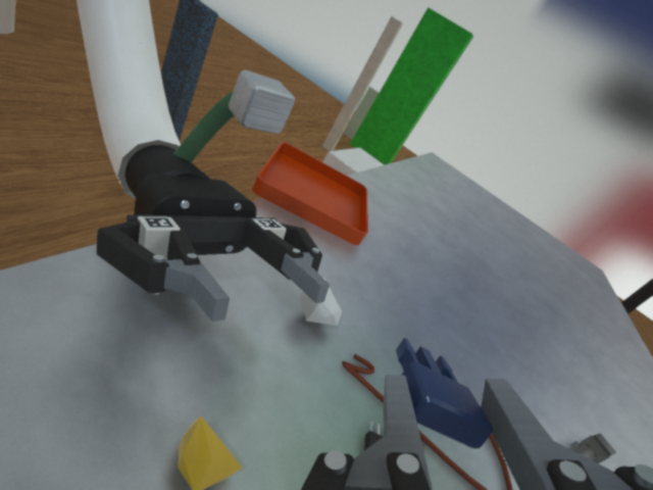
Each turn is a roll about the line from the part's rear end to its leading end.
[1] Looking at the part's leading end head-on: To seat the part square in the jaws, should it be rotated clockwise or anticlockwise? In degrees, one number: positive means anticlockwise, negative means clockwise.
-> -28
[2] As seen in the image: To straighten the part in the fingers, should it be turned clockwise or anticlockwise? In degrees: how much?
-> 28 degrees anticlockwise
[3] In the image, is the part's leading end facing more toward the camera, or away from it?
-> away
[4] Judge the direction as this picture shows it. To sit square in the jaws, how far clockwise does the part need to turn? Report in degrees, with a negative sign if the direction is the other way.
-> -28
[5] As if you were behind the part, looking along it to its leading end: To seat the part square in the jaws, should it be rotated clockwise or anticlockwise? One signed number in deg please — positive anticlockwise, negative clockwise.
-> 28
